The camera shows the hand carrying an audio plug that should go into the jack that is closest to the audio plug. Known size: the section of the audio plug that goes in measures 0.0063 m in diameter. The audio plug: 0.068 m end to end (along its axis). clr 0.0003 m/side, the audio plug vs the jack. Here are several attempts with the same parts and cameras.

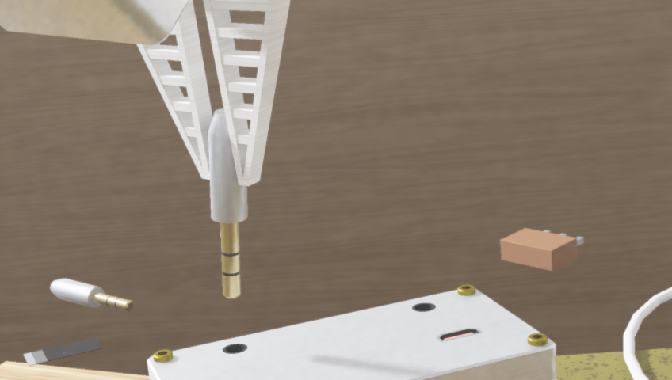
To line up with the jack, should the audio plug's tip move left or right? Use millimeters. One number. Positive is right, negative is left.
-1.0
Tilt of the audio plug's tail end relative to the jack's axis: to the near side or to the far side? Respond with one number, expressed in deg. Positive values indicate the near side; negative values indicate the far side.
5
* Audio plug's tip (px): (231, 295)
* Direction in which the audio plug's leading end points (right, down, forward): [0.00, 0.94, 0.35]

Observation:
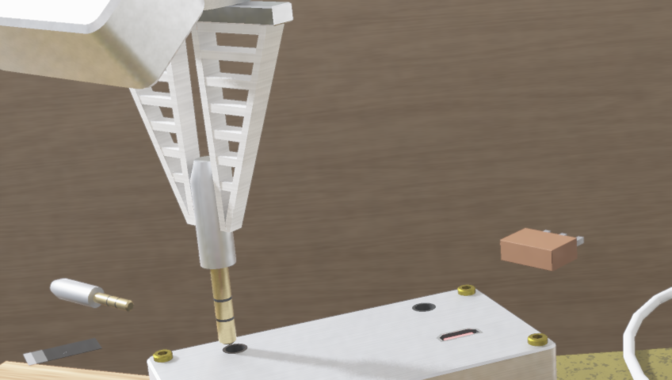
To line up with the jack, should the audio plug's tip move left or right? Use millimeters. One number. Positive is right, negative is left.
2.2
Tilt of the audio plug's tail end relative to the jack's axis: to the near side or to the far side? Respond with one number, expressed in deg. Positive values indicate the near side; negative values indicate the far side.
0
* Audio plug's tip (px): (228, 342)
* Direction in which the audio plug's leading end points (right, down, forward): [0.09, 0.96, 0.27]
